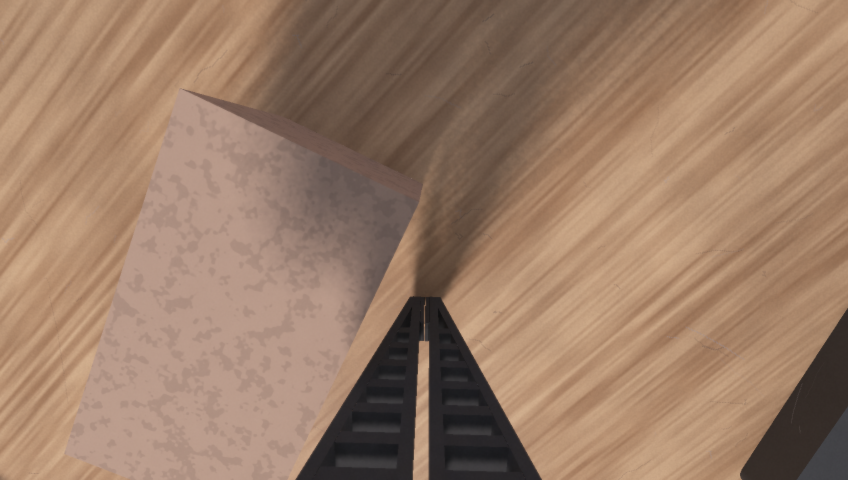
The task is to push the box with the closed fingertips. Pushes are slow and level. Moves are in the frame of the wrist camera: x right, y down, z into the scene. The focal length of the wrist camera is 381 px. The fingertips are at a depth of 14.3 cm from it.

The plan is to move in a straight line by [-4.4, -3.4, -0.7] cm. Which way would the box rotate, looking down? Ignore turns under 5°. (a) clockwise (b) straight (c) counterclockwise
c

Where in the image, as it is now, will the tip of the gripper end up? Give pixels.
[300, 212]
